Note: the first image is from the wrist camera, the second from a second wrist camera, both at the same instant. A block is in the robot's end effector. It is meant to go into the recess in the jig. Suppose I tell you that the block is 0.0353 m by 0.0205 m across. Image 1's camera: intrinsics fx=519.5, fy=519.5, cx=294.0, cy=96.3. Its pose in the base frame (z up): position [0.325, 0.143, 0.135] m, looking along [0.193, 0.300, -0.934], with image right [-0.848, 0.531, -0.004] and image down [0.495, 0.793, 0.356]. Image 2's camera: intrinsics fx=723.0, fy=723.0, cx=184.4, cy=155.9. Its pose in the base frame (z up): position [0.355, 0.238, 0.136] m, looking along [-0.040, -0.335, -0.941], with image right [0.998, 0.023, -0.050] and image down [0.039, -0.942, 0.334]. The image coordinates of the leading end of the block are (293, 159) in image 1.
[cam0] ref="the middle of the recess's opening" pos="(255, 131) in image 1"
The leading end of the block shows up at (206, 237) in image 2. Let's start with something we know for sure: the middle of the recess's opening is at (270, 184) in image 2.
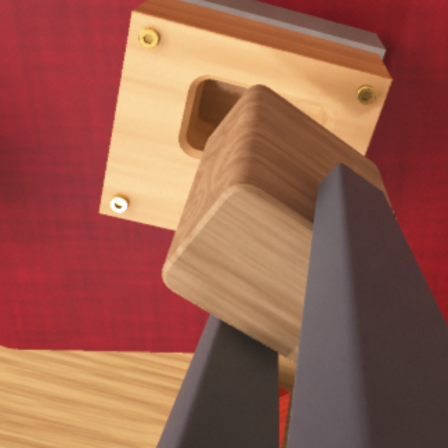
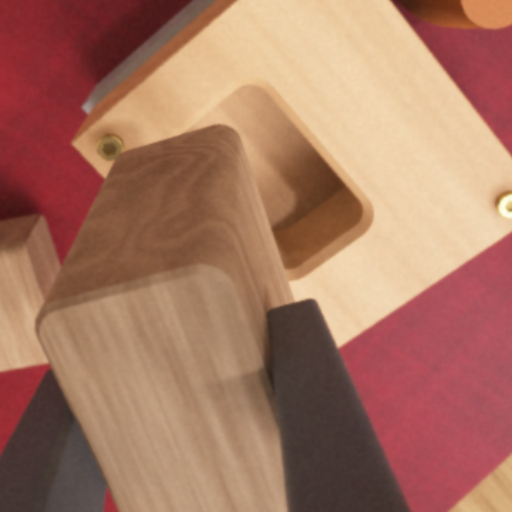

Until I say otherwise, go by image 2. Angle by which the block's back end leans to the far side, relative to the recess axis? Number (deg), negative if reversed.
0.6
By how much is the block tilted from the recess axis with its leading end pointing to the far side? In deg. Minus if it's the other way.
-0.6
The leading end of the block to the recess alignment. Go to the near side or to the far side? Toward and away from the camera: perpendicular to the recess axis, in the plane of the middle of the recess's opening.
Far side
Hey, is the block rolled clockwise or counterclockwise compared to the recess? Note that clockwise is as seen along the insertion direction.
Clockwise
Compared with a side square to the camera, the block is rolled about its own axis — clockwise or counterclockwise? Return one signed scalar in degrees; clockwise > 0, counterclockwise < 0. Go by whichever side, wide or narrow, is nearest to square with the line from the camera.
-24.8
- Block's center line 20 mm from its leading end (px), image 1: (294, 206)
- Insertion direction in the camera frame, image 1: [0.00, -0.36, 0.93]
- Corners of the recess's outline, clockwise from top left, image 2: (165, 150), (253, 77), (373, 217), (285, 280)
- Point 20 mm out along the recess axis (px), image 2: (277, 228)
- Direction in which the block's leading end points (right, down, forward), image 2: [0.09, -0.35, 0.93]
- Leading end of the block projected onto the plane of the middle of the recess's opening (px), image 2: (209, 177)
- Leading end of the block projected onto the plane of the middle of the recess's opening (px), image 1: (293, 112)
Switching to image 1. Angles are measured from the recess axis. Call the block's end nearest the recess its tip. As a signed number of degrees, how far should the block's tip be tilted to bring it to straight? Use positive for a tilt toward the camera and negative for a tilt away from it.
+1.9°
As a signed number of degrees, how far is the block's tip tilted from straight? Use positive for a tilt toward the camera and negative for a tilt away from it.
-1.9°
